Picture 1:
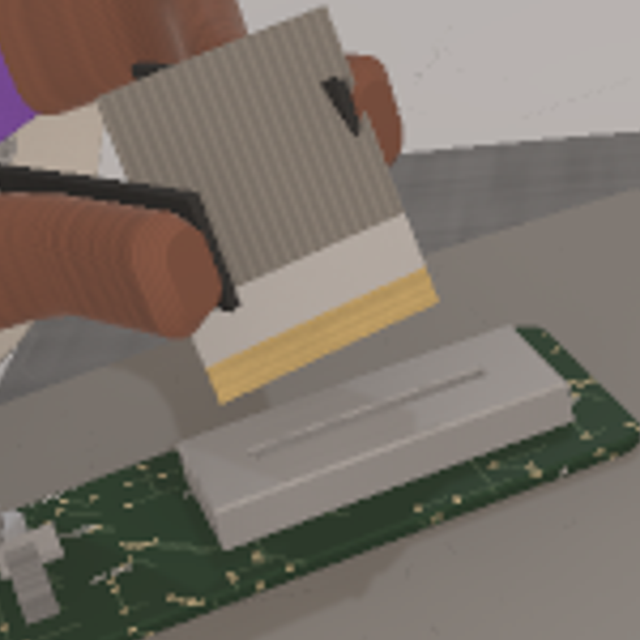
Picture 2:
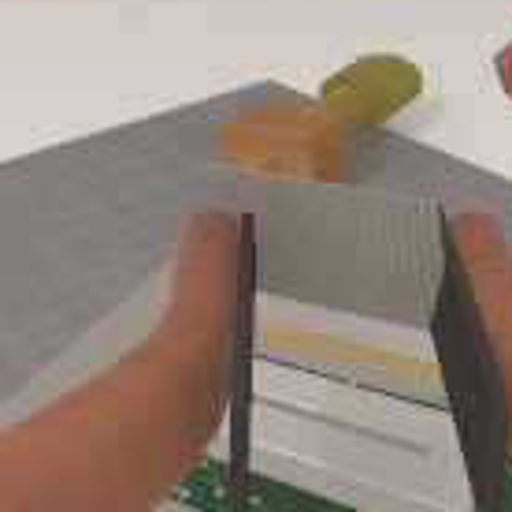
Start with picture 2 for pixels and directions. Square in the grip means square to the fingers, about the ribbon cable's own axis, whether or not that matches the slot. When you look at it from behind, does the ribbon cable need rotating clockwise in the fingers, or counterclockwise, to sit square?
counterclockwise

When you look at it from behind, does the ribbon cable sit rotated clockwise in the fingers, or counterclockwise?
clockwise

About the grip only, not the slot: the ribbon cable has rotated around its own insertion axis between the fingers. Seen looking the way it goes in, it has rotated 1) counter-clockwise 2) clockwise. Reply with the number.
2

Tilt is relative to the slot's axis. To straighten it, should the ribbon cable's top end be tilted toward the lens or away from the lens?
Away from the lens, 20.6 degrees.

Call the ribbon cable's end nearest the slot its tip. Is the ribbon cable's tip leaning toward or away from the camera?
It's leaning away from the camera.

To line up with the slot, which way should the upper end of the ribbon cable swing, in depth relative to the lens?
Away from the lens

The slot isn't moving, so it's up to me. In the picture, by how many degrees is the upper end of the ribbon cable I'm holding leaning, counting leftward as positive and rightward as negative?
4.9°

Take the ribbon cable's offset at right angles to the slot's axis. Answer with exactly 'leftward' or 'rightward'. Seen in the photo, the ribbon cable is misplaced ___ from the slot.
rightward

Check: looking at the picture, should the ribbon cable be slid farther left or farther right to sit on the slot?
Farther left

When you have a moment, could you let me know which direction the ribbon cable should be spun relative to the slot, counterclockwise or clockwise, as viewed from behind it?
Clockwise
